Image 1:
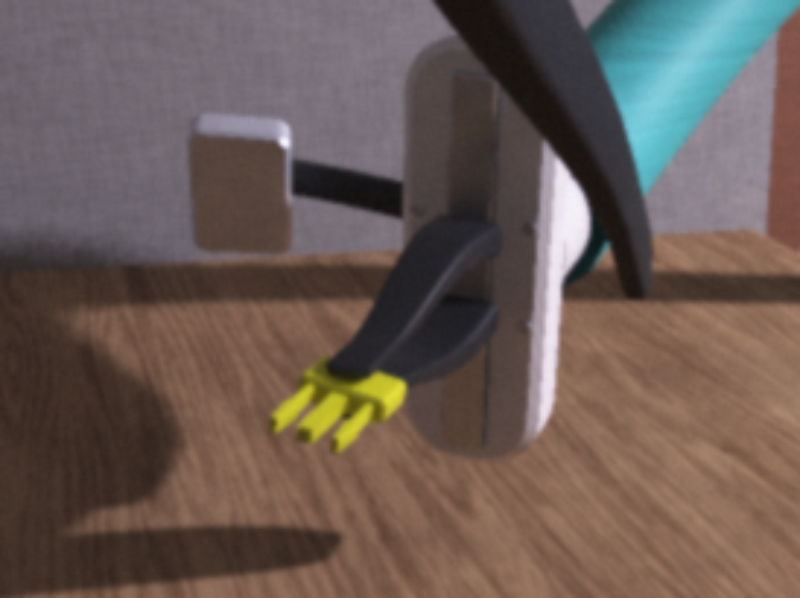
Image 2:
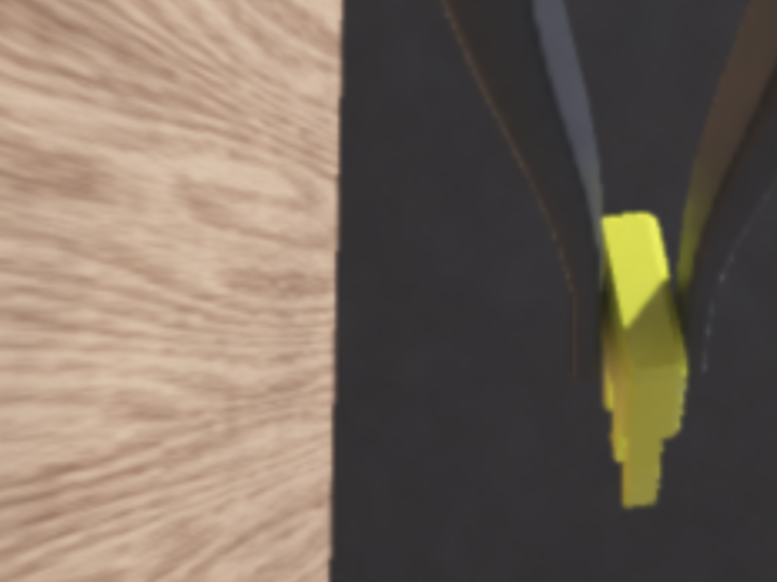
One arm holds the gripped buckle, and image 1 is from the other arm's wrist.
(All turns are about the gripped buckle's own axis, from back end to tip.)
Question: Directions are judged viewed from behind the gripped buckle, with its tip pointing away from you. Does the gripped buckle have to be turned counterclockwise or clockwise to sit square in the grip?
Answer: Clockwise
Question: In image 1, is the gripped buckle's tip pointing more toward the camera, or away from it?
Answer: Toward
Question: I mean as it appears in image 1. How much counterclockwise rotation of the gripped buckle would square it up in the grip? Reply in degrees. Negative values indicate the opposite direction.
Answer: 9
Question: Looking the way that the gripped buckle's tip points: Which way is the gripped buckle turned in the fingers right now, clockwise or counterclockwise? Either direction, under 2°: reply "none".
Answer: Counterclockwise
